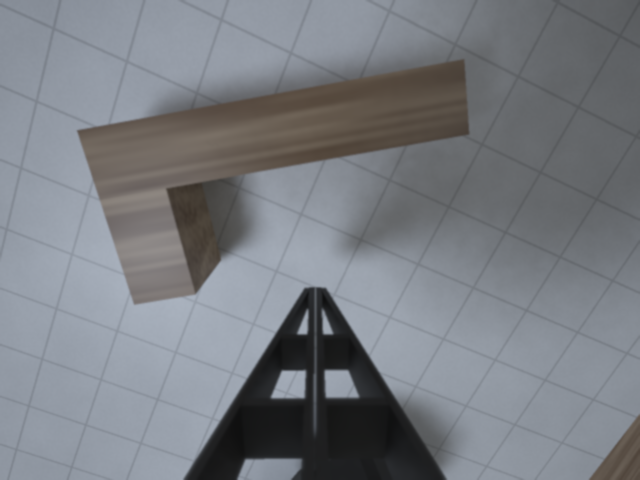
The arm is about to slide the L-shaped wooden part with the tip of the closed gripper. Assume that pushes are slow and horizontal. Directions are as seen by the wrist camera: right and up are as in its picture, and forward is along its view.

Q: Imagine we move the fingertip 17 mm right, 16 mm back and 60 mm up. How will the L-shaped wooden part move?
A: It slides, and turns counterclockwise by about 25° (seen from above).
